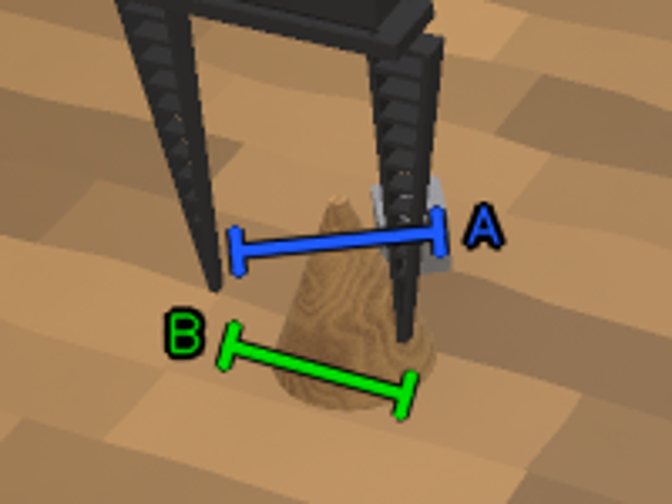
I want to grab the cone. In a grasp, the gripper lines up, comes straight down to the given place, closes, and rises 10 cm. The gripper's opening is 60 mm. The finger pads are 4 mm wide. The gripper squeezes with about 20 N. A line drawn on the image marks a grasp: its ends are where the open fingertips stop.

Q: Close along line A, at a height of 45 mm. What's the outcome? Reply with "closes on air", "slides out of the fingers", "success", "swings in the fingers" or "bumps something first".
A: success
